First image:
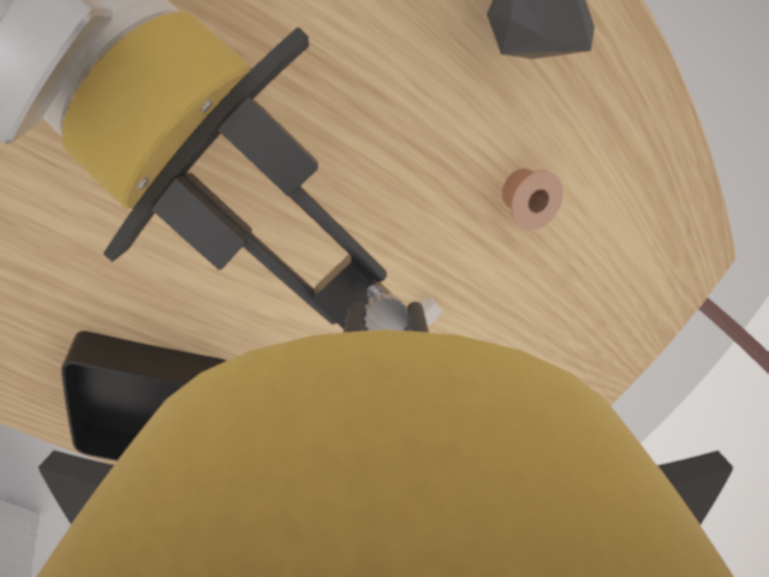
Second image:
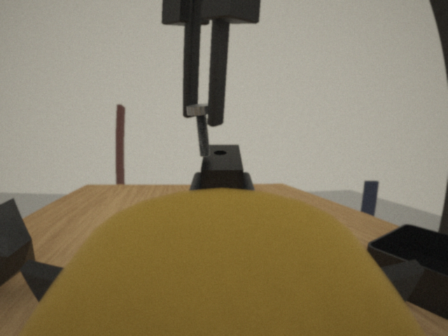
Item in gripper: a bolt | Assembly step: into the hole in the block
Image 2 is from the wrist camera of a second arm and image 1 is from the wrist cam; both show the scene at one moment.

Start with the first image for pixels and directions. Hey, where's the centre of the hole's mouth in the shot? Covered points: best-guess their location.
[373, 318]
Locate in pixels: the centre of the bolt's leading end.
[374, 292]
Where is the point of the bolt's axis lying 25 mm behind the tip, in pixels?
[385, 315]
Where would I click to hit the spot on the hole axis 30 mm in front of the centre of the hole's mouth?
[377, 353]
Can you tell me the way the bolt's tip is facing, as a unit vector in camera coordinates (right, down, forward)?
[-0.17, -0.33, 0.93]
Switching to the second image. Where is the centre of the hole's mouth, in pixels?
[220, 152]
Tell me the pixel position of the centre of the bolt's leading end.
[205, 155]
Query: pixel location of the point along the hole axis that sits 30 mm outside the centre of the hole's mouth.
[220, 101]
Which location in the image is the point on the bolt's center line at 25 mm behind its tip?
[200, 110]
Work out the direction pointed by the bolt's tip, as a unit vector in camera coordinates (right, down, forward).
[0.07, 0.91, 0.40]
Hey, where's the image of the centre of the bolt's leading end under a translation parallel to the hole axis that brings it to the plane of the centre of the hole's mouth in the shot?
[205, 158]
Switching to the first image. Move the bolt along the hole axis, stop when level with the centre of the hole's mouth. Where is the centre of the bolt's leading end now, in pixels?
[373, 290]
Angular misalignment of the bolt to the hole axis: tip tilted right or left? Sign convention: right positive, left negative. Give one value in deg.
-6
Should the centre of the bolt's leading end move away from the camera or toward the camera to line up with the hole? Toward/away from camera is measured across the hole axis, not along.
away
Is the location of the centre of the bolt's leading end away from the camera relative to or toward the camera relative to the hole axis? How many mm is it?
toward, 11.6 mm
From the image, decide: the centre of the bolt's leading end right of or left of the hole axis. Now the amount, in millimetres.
right, 1.8 mm
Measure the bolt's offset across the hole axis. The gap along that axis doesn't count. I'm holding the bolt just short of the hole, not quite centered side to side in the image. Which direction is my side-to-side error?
Rightward.
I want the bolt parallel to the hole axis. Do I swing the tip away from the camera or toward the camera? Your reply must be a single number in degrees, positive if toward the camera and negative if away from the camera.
-1
